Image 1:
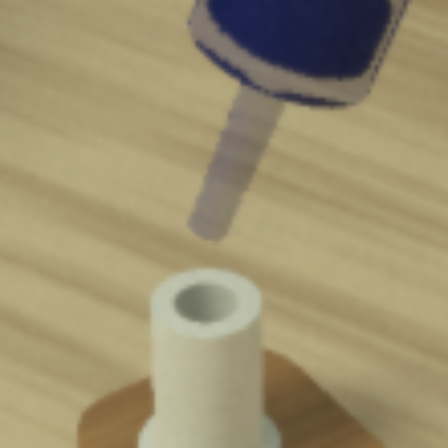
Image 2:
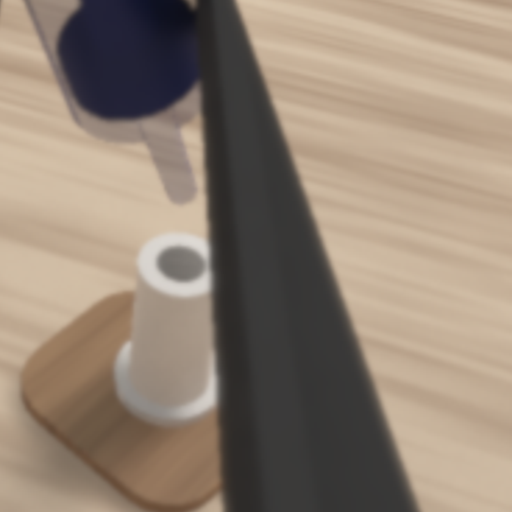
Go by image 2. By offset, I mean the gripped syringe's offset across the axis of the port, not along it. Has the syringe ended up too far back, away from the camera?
Yes
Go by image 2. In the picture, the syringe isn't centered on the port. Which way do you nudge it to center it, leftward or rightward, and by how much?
Rightward, 0.8 mm
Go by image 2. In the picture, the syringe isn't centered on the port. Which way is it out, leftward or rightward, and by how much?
Leftward, 0.8 mm
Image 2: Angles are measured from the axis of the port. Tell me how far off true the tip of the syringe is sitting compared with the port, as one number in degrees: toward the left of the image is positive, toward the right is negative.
-17°
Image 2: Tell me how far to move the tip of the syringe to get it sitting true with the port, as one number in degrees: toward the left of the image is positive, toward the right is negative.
17°
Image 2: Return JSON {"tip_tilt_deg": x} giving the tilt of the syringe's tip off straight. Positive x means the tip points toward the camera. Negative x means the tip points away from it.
{"tip_tilt_deg": -14}
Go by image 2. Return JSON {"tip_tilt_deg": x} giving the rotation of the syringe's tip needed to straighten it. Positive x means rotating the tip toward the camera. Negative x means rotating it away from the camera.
{"tip_tilt_deg": 14}
